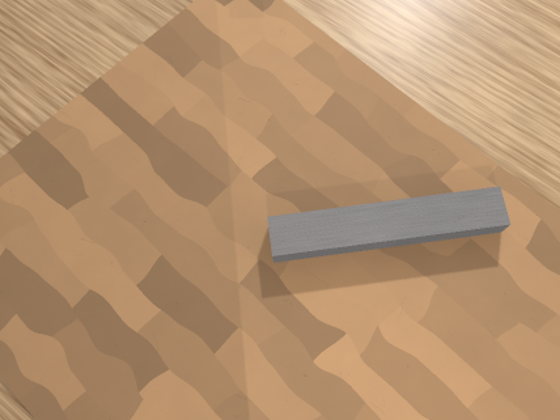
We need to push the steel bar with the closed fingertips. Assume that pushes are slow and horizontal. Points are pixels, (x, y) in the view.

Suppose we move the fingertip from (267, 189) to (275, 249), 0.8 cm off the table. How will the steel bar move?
It slides, and turns counterclockwise by about 15° (seen from above).
